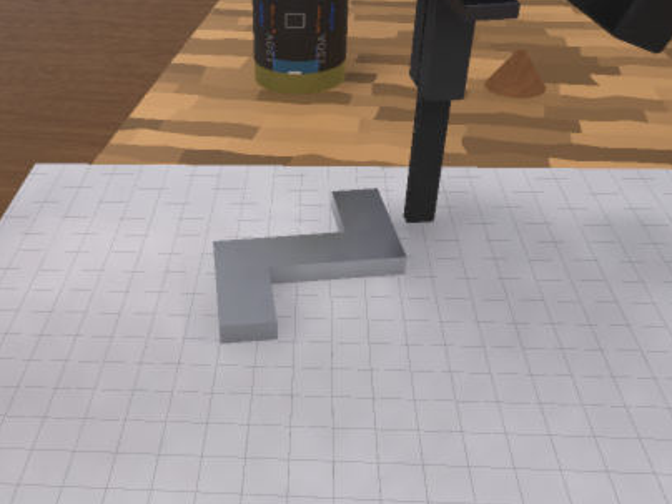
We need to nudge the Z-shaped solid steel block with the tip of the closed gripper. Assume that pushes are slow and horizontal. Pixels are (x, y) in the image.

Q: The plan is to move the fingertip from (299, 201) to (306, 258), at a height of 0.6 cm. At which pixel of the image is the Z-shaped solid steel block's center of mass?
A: (307, 257)

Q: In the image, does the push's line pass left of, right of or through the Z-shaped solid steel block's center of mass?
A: Through it

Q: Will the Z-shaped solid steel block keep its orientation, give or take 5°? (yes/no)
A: yes
